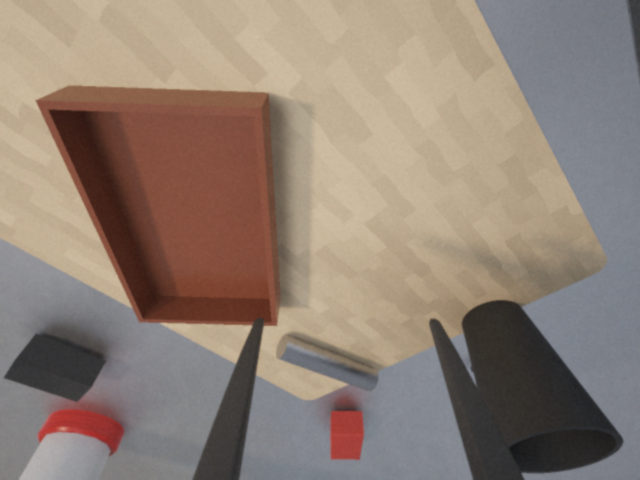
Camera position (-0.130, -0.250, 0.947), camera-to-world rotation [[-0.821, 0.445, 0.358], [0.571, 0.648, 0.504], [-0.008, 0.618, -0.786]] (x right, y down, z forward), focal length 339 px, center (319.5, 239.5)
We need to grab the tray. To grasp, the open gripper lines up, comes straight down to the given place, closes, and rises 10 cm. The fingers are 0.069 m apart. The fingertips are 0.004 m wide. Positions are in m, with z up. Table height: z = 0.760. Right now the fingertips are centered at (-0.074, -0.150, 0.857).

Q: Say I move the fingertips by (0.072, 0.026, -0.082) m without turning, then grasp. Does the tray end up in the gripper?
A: Yes.

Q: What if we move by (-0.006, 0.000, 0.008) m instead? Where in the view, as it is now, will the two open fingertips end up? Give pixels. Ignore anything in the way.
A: (272, 331) and (447, 332)

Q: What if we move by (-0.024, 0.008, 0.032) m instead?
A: (320, 384) and (529, 385)
